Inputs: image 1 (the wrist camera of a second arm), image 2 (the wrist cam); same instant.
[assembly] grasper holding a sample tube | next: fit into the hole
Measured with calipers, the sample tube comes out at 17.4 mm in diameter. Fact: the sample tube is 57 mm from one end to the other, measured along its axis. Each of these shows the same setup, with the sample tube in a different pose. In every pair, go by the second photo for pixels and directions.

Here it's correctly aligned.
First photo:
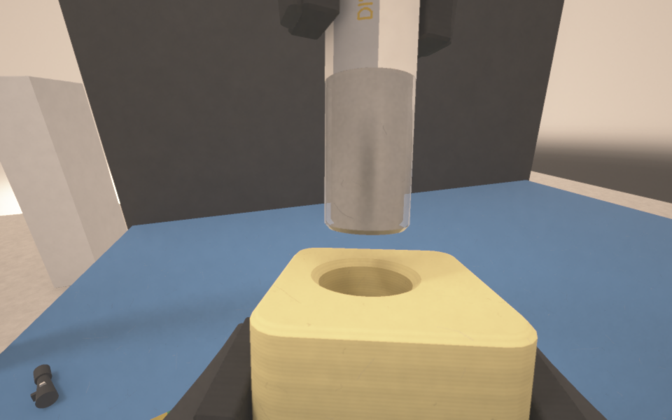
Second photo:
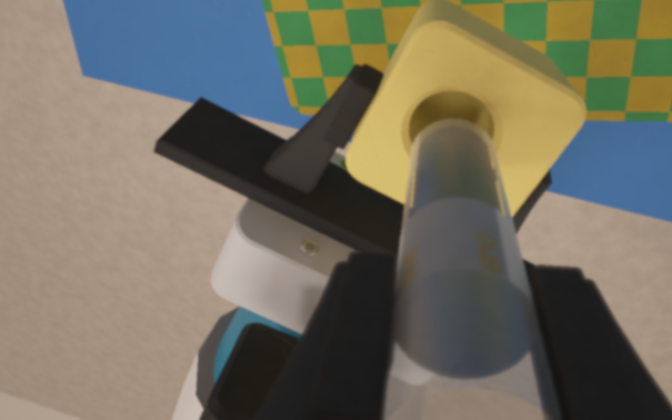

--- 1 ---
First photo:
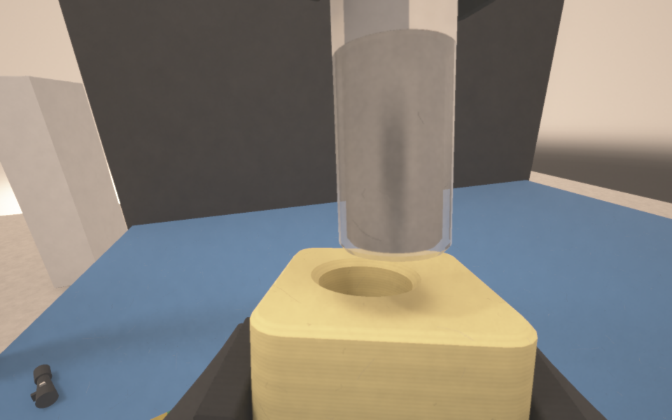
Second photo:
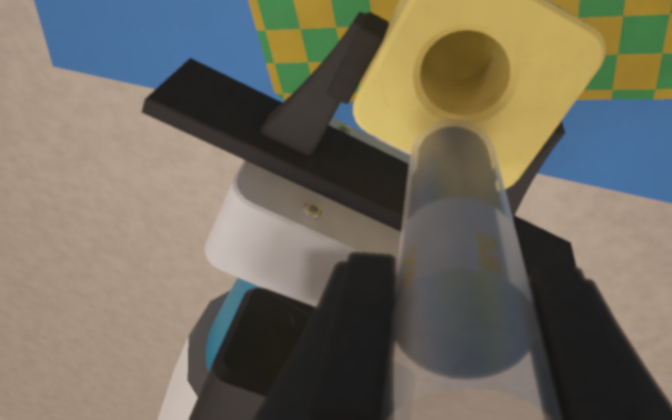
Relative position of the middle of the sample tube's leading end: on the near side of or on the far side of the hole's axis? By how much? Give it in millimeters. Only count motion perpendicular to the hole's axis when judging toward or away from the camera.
12.6 mm to the far side

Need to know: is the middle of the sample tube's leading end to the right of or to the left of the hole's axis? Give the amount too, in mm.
6.4 mm left
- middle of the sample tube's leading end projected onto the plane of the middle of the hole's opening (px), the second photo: (449, 134)
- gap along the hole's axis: 9.6 mm
